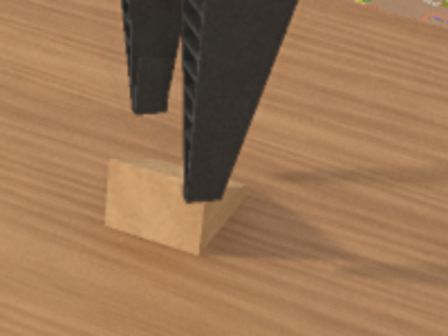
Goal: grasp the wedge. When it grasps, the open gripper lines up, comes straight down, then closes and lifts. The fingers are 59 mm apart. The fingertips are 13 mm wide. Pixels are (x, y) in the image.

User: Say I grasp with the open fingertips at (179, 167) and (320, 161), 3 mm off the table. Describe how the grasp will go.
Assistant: A finger hits the wedge on the way in.
